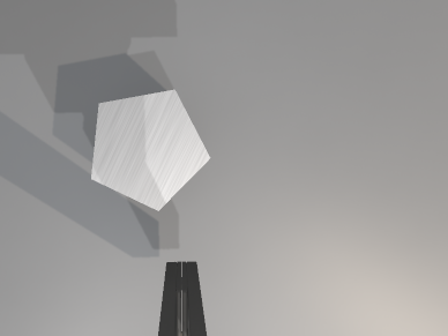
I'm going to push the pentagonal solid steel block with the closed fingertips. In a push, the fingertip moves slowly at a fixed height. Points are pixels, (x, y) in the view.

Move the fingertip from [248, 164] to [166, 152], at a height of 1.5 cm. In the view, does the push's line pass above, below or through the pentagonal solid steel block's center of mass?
Through it

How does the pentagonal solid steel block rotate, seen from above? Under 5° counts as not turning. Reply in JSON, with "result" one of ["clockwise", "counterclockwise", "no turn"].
{"result": "no turn"}
